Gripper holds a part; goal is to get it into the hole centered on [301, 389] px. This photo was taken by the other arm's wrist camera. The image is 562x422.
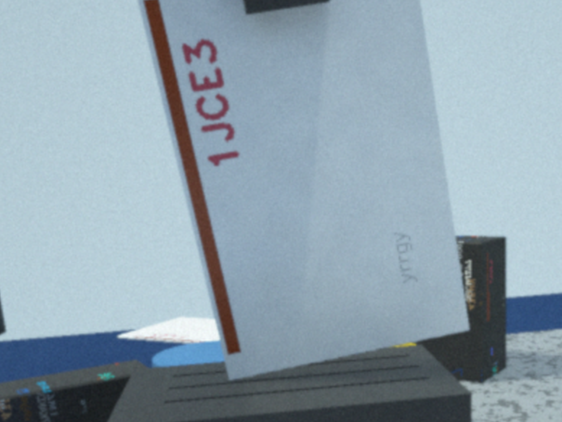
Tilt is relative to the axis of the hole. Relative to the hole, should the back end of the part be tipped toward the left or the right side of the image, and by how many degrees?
Toward the right side, 8 degrees

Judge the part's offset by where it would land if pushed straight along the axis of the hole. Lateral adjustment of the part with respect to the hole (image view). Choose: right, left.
Left

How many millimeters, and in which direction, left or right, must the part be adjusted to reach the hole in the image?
11 mm, left

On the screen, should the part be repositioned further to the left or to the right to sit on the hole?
It should be repositioned further to the left.

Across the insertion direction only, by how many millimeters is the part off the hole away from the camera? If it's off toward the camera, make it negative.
+12 mm
